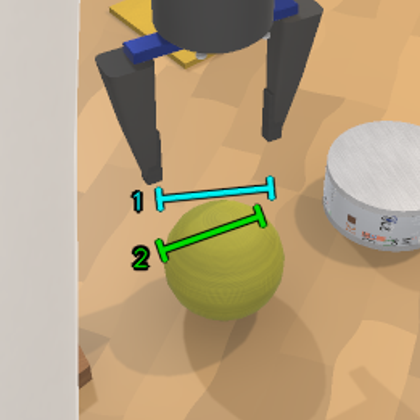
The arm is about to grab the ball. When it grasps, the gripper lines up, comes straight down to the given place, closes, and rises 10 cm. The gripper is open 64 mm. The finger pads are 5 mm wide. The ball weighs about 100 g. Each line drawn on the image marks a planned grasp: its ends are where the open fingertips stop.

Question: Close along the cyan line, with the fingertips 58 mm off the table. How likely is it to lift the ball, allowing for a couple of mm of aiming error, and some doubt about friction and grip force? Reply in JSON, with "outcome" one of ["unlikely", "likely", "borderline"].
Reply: {"outcome": "unlikely"}
